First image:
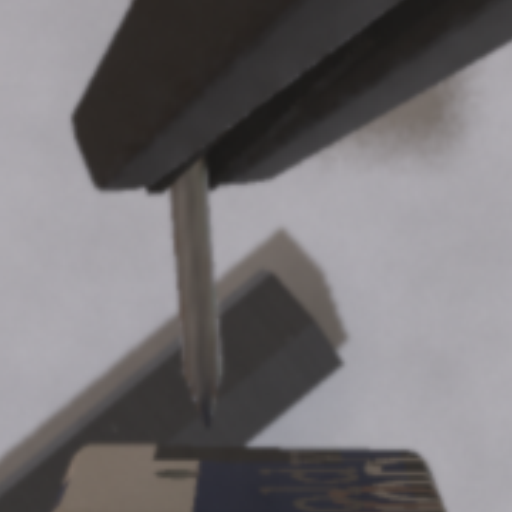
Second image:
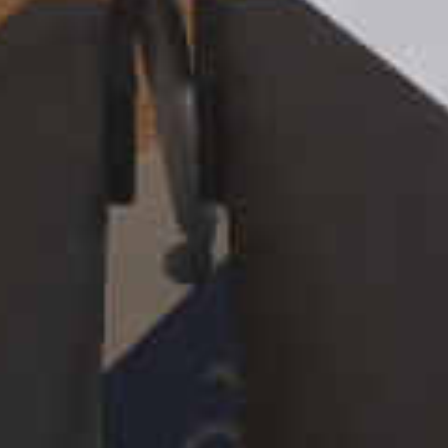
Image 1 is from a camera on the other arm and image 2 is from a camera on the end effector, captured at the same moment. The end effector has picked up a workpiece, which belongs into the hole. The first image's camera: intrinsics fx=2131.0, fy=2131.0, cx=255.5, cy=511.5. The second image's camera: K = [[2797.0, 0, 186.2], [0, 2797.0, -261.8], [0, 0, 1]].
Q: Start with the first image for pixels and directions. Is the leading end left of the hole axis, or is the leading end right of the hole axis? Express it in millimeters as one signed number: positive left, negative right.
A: -2.3

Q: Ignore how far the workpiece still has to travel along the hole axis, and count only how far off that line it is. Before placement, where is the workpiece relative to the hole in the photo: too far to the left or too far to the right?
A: It's too far to the right.

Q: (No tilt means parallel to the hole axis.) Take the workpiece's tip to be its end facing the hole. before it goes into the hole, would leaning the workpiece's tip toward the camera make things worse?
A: no

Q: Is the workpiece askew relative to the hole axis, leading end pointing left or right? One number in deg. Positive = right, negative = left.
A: 5

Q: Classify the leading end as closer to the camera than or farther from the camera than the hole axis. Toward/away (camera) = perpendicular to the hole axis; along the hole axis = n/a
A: closer

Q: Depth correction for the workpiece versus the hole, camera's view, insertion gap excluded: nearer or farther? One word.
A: farther
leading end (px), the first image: (207, 427)
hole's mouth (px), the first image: (177, 474)
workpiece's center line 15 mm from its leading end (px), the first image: (192, 241)
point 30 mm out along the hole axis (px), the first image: (180, 95)
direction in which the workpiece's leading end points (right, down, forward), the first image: [0.07, 0.95, 0.30]
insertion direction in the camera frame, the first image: [-0.02, 0.97, 0.23]
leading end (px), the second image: (205, 257)
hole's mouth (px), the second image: (189, 263)
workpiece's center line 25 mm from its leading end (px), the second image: (161, 30)
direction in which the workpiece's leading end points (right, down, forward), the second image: [0.12, 0.70, 0.70]
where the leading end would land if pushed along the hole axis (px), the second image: (205, 290)
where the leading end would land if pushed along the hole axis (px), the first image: (206, 477)
